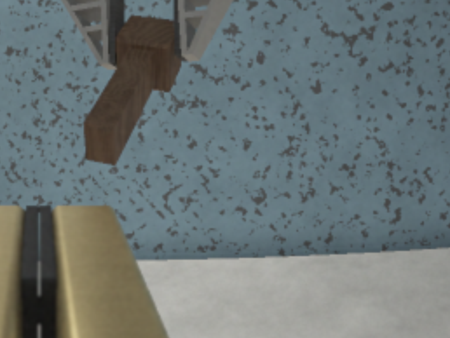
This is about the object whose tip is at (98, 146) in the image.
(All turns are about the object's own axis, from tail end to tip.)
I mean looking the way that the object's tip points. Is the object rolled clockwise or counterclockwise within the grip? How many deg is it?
Counterclockwise, 16.0 degrees
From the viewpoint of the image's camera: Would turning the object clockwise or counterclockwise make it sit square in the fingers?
Counterclockwise
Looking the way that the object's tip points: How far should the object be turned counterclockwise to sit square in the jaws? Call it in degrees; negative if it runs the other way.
-16.0
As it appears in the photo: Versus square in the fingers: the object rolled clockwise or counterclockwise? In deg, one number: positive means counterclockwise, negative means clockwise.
-16.0
